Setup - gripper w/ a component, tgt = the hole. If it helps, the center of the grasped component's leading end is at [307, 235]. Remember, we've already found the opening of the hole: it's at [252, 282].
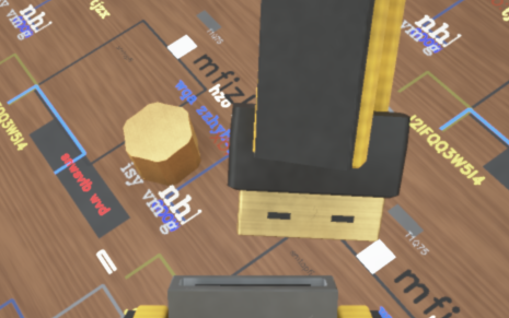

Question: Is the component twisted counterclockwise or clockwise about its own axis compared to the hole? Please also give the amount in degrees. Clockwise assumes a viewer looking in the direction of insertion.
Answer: counterclockwise, 2°

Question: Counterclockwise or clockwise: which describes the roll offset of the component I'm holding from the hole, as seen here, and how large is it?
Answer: Counterclockwise, 2°.

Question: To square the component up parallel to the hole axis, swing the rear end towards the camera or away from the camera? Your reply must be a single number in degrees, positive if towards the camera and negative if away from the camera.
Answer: -3

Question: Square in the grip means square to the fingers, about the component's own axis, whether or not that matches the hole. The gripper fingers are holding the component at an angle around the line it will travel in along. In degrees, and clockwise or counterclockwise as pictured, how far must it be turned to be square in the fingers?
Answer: 22 degrees, clockwise

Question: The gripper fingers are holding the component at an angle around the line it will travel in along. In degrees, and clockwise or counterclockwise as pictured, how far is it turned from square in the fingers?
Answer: 22 degrees, counterclockwise

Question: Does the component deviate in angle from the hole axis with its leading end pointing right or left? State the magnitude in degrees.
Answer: left, 4°

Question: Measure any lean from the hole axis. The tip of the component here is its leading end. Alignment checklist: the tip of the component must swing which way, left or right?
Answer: right

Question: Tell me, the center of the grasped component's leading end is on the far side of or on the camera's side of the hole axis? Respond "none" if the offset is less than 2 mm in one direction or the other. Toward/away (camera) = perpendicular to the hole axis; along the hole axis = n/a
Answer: far side

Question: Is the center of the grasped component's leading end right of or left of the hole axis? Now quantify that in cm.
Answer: right, 1.23 cm

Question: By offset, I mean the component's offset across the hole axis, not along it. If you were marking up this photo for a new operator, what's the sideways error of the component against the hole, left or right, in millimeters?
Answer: Right, 12.3 mm

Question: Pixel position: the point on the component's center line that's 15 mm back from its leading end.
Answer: [314, 171]

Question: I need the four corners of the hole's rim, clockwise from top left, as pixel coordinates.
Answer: [180, 278], [324, 278], [327, 286], [178, 285]

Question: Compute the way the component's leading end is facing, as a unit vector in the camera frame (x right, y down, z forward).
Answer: [-0.06, 0.91, 0.41]

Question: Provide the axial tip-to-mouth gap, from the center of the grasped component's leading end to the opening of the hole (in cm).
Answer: 0.87 cm

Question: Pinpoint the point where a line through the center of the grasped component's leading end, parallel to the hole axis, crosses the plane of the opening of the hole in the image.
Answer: [306, 270]

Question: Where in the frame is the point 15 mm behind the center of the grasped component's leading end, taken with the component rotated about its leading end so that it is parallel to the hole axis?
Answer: [309, 171]
